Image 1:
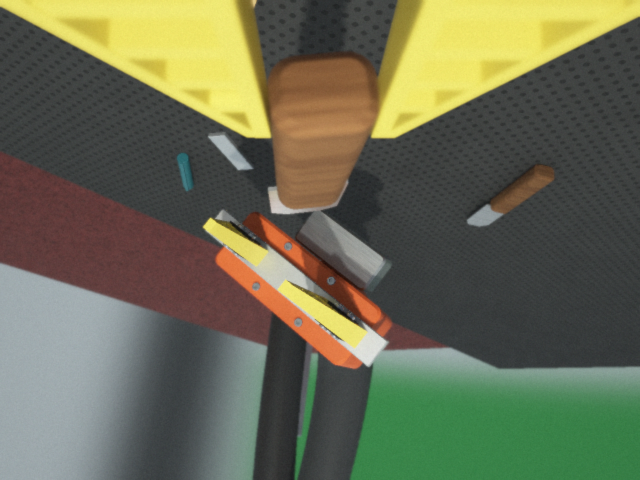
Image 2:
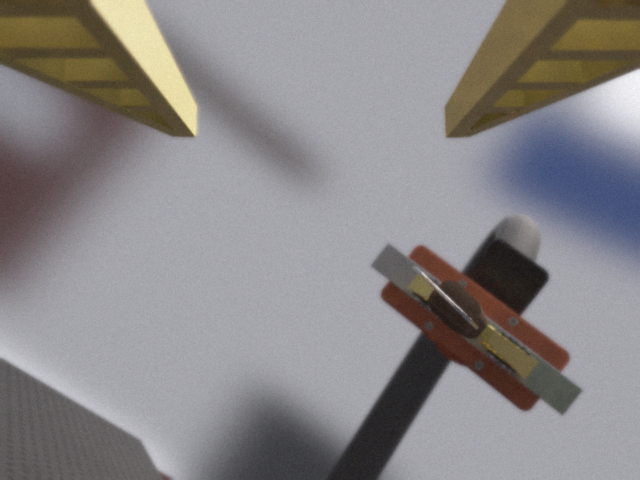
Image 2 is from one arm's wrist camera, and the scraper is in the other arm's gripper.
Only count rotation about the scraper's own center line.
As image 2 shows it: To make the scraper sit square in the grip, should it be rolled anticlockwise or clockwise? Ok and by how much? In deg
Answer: 7° anticlockwise

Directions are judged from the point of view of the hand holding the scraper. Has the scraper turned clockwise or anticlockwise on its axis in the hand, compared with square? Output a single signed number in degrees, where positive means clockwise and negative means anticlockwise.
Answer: -7

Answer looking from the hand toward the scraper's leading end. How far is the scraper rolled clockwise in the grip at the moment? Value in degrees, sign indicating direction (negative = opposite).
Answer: -7

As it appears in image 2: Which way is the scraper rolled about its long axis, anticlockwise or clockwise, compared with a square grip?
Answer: Clockwise
